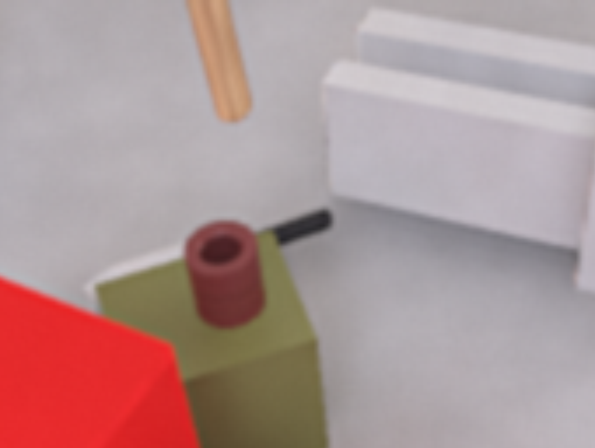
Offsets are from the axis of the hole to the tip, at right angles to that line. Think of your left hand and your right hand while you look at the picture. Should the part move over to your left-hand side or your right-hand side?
It should move over to the left-hand side.
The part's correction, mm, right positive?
-6 mm
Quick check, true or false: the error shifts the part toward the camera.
True
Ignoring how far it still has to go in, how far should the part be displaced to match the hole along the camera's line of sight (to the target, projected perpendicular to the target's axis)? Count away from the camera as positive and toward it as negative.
+14 mm
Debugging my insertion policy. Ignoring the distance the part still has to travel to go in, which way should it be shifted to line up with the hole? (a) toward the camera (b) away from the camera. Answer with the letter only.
b
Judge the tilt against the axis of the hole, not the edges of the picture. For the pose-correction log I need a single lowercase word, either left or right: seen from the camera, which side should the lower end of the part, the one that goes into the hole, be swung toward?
left
